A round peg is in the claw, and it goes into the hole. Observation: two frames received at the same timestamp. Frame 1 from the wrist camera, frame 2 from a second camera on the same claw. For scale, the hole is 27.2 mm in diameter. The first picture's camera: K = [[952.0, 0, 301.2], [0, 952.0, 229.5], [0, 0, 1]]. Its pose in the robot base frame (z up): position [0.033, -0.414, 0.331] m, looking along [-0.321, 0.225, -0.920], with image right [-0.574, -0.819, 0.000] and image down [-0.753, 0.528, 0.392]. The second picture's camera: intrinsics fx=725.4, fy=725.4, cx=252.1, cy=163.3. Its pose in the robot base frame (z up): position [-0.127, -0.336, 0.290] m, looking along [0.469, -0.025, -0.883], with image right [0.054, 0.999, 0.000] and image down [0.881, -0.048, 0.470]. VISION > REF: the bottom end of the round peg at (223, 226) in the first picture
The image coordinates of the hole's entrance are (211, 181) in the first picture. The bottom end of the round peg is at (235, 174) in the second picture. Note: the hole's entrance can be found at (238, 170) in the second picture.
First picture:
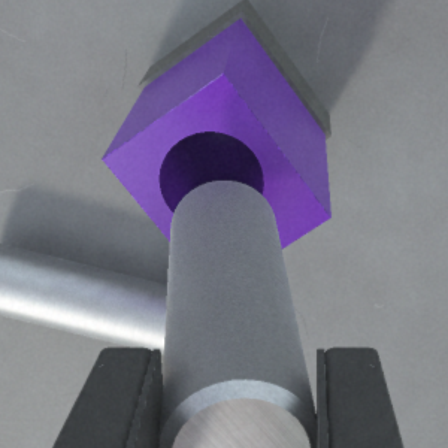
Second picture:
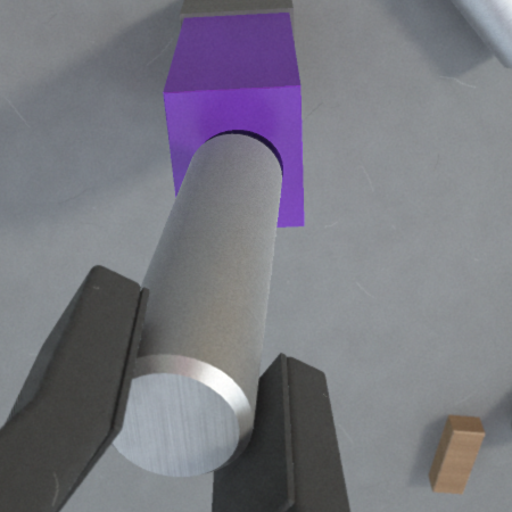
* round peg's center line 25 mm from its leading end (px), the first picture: (227, 270)
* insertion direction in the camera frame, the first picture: [0.00, -0.39, 0.92]
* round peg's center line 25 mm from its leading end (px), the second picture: (224, 218)
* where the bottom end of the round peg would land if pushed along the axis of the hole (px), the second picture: (236, 148)
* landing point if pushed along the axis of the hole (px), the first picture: (228, 203)

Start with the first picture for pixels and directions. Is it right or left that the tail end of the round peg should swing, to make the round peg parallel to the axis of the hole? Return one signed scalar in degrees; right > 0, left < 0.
-6

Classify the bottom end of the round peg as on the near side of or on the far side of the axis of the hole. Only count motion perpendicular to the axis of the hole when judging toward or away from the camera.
far side

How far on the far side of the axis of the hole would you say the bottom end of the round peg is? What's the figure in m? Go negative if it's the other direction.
0.0049

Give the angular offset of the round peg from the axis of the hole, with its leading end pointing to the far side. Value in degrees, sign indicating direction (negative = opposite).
1

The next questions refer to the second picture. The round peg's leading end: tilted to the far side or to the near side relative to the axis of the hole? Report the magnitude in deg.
3° to the far side

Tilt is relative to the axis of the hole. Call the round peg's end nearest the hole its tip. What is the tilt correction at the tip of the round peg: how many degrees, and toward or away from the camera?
3° toward the camera

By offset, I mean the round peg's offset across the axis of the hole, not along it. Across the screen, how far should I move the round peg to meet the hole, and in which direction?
0.6 mm to the right

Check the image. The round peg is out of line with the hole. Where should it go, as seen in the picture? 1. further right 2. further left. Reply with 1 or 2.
1
